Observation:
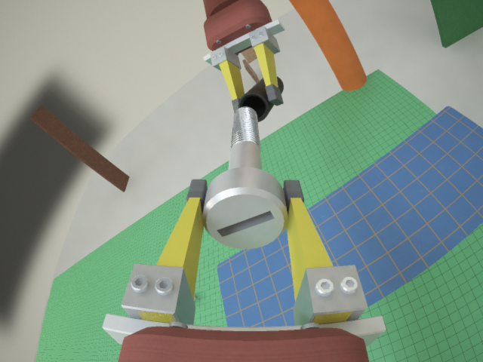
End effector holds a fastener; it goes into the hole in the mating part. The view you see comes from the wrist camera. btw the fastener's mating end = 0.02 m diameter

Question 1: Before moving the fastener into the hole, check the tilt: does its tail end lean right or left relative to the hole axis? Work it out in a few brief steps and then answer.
Tip at (245, 117)
50 mm back along its center line: (245, 144)
If it were straight, that would be at (223, 143)
The difference has a component of 20.8 px right
At about 1.43 px/mm, that's 20.8 / 1.43 = 14.5 mm
Its tail end leans asin(14.5 / 50) = 17° that way, so its tip points left
So: right
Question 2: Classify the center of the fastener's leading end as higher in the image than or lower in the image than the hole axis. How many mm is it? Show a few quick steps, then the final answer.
Tip at (245, 117), hole at (253, 107)
Gap along the axis ≈ 13.8 mm
Pushed straight in, it lands at (250, 111)
Its miss has a component of 4.2 px toward the bottom of the picture
Scale that way ≈ 1.06 px/mm
Offset = 4.2 / 1.06 = 4.0 mm
So: 4.0 mm lower
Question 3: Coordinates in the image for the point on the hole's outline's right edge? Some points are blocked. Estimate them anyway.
(265, 109)
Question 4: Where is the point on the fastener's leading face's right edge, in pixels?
(256, 117)
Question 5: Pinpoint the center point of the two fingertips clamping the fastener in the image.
(245, 193)
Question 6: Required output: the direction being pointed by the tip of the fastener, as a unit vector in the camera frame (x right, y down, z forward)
[0.01, -0.58, 0.81]
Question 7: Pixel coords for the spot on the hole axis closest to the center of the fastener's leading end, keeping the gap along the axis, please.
(248, 113)
